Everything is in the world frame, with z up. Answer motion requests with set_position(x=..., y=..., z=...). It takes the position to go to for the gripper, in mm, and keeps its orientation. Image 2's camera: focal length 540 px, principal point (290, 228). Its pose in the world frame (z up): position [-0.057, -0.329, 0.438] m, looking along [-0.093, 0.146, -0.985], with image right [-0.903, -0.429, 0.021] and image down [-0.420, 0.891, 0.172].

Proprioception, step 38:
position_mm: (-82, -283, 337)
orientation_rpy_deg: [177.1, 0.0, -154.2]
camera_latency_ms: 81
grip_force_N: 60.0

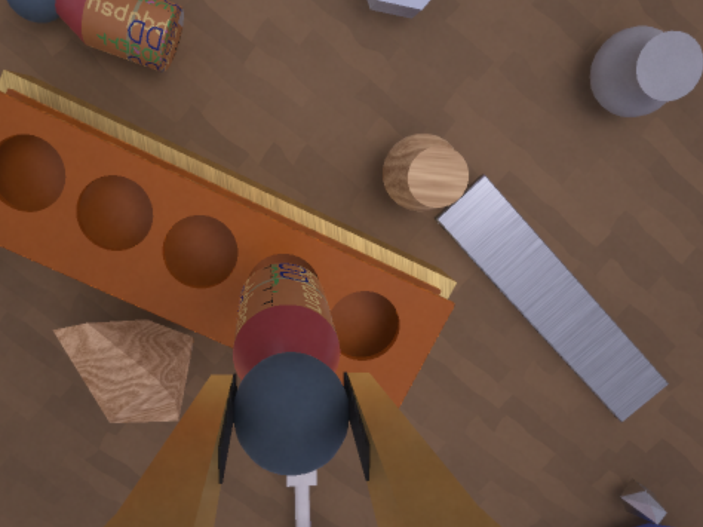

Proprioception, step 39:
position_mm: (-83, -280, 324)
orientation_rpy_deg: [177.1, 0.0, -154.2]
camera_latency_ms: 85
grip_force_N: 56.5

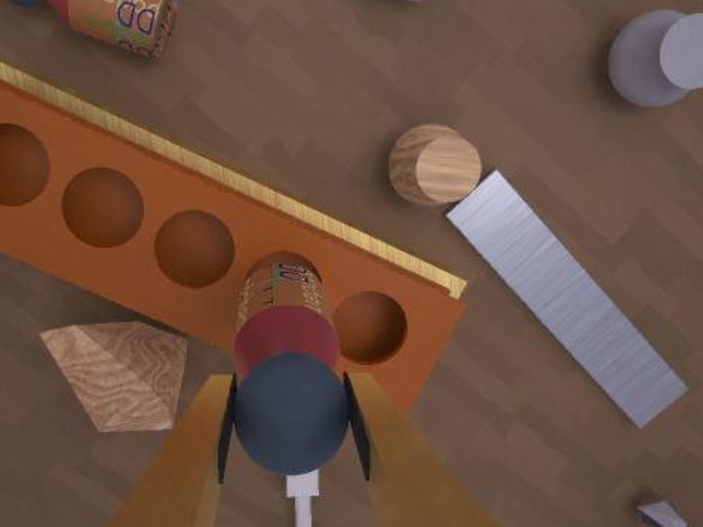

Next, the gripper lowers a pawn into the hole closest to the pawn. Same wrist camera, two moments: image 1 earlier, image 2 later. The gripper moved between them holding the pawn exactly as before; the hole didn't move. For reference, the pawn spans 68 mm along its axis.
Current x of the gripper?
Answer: -83

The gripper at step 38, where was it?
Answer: (-82, -283, 337)

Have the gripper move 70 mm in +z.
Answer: set_position(x=-83, y=-280, z=394)
